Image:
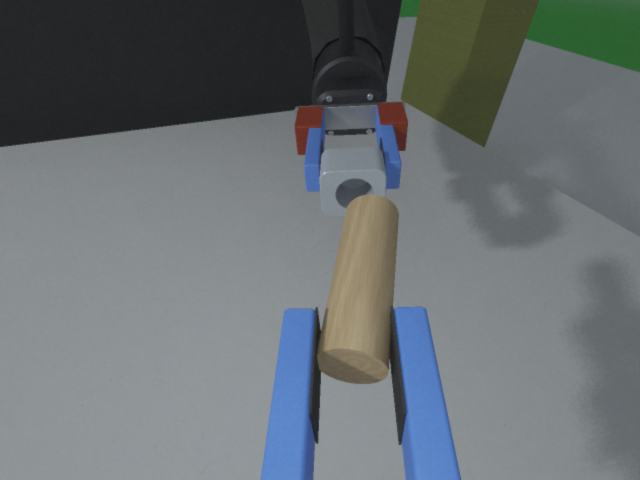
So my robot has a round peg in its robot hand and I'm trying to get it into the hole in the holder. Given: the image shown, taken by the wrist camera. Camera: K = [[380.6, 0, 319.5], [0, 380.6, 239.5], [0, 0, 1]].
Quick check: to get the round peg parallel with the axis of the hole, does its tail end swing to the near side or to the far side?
near side

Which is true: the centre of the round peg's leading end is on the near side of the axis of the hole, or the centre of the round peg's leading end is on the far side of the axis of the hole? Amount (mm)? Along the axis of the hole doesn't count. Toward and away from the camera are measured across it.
near side, 35.2 mm

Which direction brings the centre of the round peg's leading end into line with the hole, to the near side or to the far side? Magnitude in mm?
far side, 35.2 mm

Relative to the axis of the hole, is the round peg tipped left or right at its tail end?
left

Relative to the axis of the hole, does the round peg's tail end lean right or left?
left
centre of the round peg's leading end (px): (372, 215)
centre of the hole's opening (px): (354, 194)
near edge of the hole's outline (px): (353, 178)
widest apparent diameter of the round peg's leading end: 53 px
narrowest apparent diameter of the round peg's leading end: 39 px
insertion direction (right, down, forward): [0.04, -0.67, 0.74]
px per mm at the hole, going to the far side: 1.3
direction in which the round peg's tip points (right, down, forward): [0.18, -0.71, 0.68]
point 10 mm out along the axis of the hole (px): (355, 204)
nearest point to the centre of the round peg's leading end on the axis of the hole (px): (357, 270)
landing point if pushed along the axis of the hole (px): (365, 143)
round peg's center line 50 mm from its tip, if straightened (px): (380, 305)
